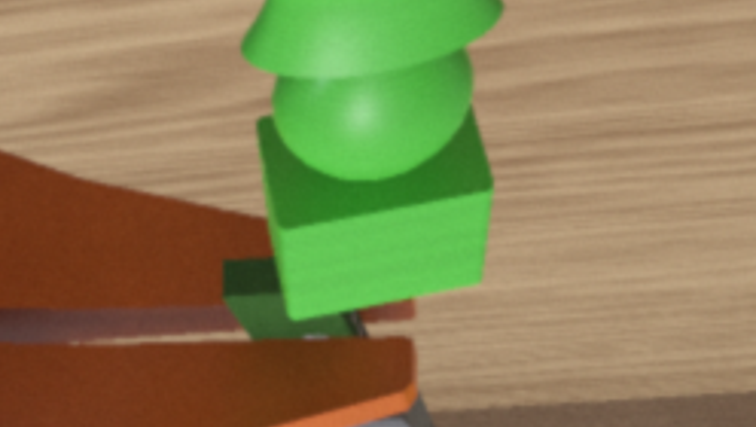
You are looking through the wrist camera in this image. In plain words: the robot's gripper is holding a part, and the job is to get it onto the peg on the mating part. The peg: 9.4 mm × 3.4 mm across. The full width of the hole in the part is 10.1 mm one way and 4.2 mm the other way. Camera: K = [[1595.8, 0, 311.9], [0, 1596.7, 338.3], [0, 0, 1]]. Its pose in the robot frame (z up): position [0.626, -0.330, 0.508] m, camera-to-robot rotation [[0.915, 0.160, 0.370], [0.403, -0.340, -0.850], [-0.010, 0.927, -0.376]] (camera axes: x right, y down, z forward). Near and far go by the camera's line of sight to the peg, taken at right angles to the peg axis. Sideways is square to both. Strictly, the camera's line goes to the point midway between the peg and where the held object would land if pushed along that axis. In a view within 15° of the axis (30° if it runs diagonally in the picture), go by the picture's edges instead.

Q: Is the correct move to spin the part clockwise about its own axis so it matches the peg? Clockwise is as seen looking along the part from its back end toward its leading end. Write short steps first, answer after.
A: Across its leading end, its midline runs from (277, 269) to (469, 232)
Matched to the peg, that would run from (276, 250) to (472, 250)
So it's rolled about 12° counterclockwise
Final answer: Yes

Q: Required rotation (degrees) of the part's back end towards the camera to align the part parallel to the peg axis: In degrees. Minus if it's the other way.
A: 2

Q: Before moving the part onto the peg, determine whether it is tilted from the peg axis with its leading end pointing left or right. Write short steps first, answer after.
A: Leading end at (374, 250)
30 mm back along its center line: (372, 22)
If it were straight, that would be at (299, 68)
The difference has a component of 86.7 px right
At about 16.06 px/mm, that's 86.7 / 16.06 = 5.4 mm
Its back end leans asin(5.4 / 30) = 10° that way, so its leading end points left
Final answer: Left

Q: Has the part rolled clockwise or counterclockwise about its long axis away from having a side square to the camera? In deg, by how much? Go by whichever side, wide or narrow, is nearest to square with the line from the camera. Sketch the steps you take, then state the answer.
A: Across its leading end, its midline runs from (277, 269) to (469, 232)
Square to the camera, that would run from (276, 251) to (472, 249)
So it's rolled about 12° counterclockwise
Final answer: Counterclockwise, 12°

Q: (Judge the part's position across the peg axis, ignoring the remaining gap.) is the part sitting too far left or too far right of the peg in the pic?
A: too far right

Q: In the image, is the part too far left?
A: No

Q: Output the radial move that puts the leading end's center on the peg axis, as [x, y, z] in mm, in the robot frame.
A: [-7.9, -5.4, -1.5]

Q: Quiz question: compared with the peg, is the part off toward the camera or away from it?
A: Toward it

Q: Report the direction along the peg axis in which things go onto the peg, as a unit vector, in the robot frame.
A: [0.57, -0.82, -0.05]
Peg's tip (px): (275, 275)
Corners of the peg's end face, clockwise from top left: (222, 259), (329, 252), (329, 290), (221, 297)
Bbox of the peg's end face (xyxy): [221, 252, 329, 297]
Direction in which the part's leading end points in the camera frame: [0.04, 0.43, 0.90]
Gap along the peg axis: 7.3 mm
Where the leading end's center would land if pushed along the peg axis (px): (387, 283)
